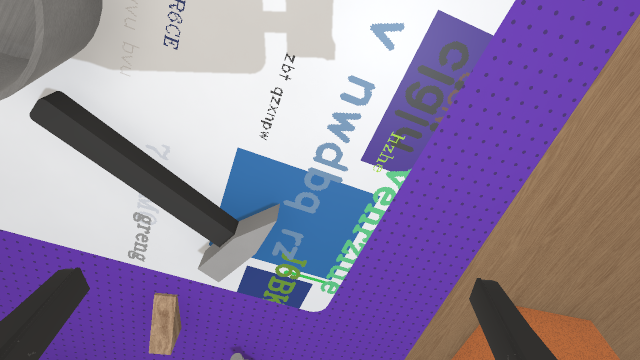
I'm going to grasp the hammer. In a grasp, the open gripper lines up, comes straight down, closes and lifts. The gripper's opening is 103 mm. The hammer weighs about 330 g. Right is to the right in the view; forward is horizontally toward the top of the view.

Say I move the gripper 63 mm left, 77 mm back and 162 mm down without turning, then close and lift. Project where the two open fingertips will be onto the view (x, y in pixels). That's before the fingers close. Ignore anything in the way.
(162, 187) and (293, 191)

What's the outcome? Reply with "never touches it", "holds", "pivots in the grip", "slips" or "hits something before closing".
hits something before closing

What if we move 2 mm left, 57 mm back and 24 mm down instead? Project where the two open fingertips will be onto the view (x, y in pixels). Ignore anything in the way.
(164, 329) and (414, 335)

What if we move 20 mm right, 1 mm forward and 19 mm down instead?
(184, 229) and (515, 238)
